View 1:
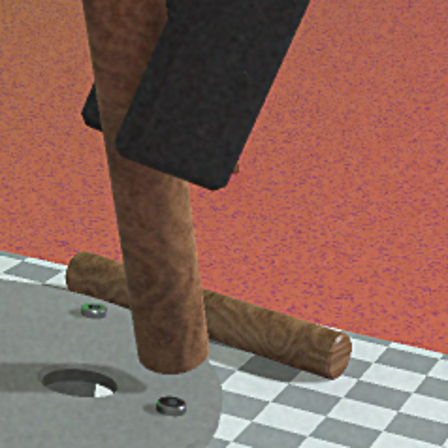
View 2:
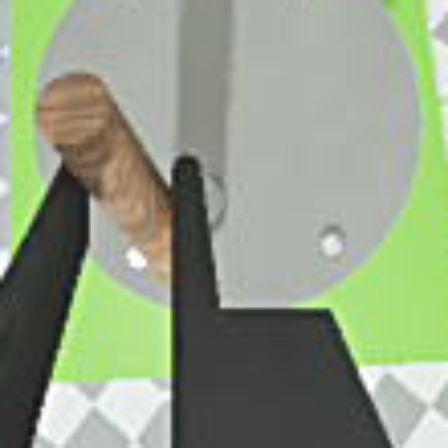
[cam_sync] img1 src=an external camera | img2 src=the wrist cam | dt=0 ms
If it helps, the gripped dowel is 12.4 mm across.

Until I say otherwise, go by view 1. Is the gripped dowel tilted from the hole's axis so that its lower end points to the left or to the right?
right
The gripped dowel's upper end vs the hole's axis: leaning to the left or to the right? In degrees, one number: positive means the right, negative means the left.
-11.8
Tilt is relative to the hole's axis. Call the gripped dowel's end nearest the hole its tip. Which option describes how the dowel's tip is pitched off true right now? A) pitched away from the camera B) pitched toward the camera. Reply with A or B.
A
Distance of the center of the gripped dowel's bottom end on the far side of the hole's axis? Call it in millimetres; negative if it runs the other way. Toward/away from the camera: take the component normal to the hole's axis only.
+3.5
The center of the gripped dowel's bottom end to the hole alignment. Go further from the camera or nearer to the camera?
nearer
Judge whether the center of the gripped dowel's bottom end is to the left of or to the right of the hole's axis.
right
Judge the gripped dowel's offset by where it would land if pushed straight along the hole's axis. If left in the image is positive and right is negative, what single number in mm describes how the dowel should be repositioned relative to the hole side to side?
+15.7 mm
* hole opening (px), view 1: [80, 379]
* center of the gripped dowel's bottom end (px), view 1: [174, 355]
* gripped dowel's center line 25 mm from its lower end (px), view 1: [157, 236]
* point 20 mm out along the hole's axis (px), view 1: [89, 271]
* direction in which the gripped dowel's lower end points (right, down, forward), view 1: [0.20, 0.82, 0.54]
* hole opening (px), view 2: [195, 200]
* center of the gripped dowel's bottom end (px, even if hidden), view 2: [190, 272]
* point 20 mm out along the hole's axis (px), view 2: [194, 191]
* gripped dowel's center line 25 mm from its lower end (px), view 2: [162, 234]
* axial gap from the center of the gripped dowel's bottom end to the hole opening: 5.0 mm
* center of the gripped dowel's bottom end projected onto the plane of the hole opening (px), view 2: [190, 272]
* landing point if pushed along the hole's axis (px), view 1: [171, 381]
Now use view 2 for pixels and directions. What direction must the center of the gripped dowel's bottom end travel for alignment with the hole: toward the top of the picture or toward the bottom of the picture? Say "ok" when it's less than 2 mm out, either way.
up
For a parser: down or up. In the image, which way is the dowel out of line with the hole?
down
